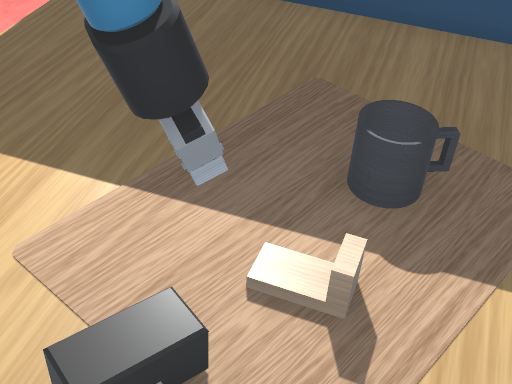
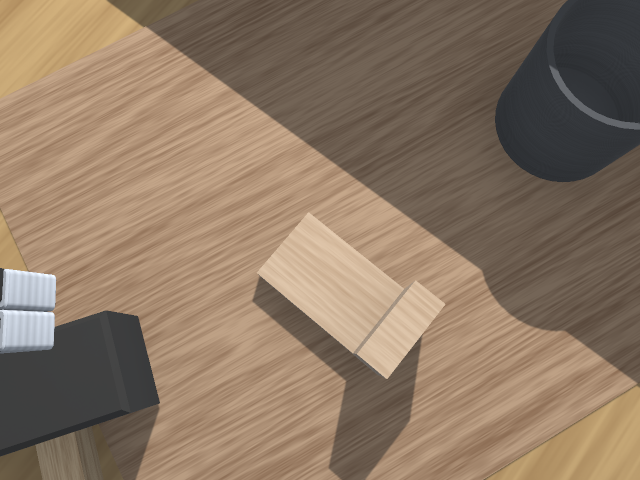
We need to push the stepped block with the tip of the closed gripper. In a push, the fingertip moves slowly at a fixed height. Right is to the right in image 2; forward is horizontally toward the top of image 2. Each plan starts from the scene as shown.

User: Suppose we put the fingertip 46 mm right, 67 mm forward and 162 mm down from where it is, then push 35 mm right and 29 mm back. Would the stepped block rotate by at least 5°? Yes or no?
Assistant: No

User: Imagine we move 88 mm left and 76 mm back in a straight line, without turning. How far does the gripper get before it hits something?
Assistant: All the way

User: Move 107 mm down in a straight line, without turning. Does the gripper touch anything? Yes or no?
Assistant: No
